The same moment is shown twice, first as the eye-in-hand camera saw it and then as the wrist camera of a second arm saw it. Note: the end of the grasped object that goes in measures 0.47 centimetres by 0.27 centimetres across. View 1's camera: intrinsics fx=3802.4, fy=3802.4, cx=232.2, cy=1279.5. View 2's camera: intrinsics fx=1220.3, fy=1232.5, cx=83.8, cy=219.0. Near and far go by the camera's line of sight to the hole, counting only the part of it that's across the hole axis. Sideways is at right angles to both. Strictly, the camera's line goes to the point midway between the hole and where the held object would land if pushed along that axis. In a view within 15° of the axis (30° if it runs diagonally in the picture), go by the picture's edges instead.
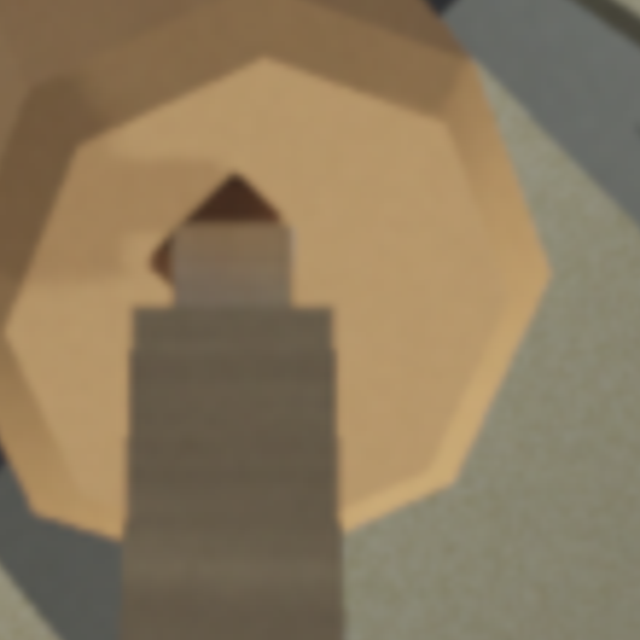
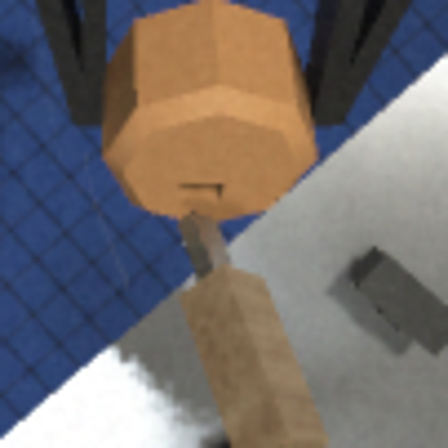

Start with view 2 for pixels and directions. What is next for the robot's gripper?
Tilt the grasped object's rear end 14 degrees to the left and 3 degrees toward the viewer, pivoting on its leading end. Turn it 43 degrees anticlockwise, as seen from its rear end. Shift the grasped object 0.8 mm to the right and 0.8 mm toward the viewer. Then slide it straight in.

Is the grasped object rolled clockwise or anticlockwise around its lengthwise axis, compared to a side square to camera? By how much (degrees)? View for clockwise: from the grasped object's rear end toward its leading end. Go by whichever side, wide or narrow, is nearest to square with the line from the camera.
Hard to tell from this view: probably between 15 degrees anticlockwise and 59 degrees anticlockwise. I'd look again from closer, or from another side.
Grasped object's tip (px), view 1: (232, 251)
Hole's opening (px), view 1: (215, 240)
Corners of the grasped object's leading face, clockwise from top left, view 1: (172, 221), (292, 221), (291, 280), (173, 280)
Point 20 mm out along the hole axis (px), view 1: (321, 448)
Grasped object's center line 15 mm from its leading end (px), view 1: (232, 469)
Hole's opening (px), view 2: (201, 191)
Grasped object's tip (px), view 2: (196, 221)
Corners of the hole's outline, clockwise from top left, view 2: (180, 183), (224, 183), (221, 199), (178, 199)
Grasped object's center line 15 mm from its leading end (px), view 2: (236, 326)
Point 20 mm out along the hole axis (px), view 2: (211, 333)
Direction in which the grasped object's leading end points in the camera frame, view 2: [-0.25, -0.79, 0.55]
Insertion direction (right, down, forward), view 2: [0.00, -0.81, 0.59]
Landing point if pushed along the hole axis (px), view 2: (194, 195)
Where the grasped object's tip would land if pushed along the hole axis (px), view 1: (213, 214)
